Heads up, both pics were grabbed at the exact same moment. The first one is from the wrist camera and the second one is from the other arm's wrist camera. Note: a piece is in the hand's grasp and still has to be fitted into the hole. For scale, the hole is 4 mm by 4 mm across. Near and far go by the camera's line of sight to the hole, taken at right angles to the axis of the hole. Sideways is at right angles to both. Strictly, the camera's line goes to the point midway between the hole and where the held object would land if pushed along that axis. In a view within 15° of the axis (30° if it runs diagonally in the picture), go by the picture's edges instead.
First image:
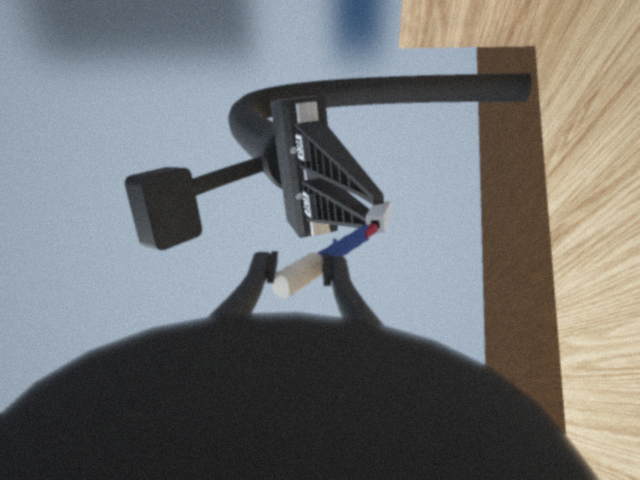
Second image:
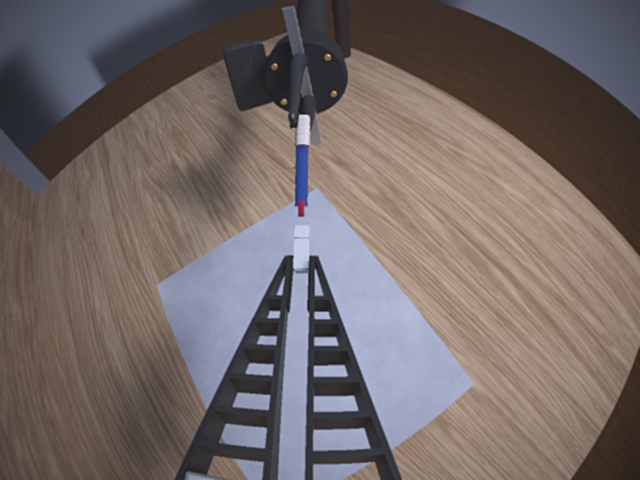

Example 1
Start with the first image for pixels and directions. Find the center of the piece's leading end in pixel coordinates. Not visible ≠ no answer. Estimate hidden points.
(373,227)
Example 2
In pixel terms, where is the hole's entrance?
(375,224)
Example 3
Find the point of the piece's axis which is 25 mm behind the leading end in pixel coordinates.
(340,248)
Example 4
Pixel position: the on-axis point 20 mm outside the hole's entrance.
(366,241)
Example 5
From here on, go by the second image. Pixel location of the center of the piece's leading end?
(301,216)
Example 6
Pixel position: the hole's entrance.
(302,228)
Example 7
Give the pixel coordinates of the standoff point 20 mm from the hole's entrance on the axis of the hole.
(303,195)
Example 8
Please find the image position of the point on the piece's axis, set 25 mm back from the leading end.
(301,172)
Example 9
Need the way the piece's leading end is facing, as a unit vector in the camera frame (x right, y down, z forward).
[0.00, 1.00, -0.02]
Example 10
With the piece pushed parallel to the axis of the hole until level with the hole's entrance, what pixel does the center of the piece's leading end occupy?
(300,228)
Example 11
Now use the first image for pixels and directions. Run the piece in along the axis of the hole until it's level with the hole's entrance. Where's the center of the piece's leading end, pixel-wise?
(376,222)
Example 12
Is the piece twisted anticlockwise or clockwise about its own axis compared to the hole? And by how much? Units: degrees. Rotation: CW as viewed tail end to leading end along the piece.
Can't tell exactly from this view: somewhere between 17° clockwise and 13° anticlockwise. A closer look or another angle would help.
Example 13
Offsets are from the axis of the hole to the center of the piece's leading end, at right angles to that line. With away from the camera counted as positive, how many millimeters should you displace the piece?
1.1 mm
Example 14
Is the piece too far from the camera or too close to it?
Too close to the camera, by 1.1 mm.
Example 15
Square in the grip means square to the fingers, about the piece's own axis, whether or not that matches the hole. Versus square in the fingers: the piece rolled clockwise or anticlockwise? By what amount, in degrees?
Hard to tell from this view: probably between 7° clockwise and 23° anticlockwise. I'd look again from closer, or from another side.
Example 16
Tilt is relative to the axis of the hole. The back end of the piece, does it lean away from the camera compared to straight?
Yes
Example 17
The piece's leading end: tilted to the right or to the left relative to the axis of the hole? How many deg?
17° right
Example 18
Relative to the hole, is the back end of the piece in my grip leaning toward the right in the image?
No
